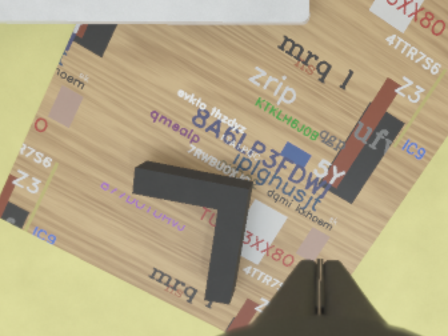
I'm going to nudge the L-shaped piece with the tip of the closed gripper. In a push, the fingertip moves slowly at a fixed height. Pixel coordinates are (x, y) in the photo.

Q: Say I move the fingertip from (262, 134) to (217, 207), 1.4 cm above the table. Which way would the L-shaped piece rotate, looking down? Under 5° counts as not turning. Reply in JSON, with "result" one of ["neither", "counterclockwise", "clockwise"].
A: {"result": "neither"}
